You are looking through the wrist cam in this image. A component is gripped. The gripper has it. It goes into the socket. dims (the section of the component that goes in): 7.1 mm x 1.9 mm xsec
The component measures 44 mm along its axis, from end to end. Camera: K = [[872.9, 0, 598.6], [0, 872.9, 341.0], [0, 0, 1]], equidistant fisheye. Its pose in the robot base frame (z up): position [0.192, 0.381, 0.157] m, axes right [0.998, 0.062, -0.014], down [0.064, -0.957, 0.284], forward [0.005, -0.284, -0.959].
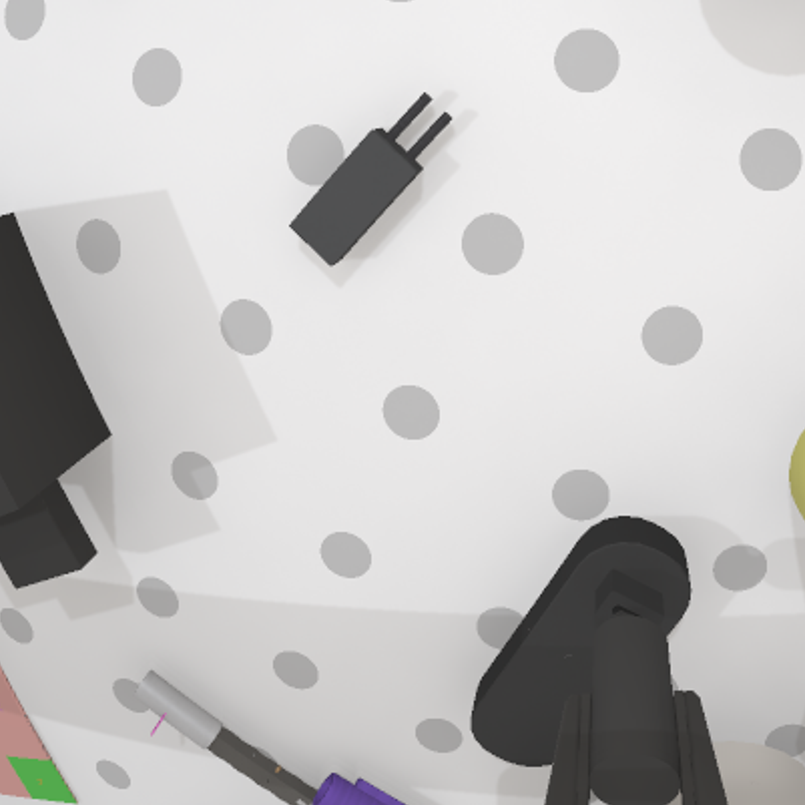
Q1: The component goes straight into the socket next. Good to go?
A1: Not yet. Turn the component 3 deg clockwise, as seen from its tail end. Then slide it straight in.
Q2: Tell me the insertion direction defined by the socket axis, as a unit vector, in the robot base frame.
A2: [0.00, 0.00, -1.00]
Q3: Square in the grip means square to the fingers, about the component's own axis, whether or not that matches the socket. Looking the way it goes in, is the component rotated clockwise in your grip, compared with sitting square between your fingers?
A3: Yes
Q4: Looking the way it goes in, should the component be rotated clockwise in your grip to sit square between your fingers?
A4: No
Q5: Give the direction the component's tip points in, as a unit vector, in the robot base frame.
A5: [0.00, 0.00, -1.00]
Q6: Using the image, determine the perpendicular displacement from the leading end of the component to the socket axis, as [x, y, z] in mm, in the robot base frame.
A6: [-0.1, 0.1, 0.0]
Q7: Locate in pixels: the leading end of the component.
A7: (630, 617)
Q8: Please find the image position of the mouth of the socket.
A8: (629, 616)
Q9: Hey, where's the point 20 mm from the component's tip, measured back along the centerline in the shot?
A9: (632, 683)
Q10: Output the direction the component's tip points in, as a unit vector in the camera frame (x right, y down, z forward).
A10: [0.01, -0.28, 0.96]
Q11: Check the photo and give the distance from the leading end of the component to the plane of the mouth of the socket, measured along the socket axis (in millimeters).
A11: 0.4
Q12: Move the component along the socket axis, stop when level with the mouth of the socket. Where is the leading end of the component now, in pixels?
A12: (630, 616)
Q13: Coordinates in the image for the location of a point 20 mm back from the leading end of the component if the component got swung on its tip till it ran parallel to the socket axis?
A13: (632, 683)
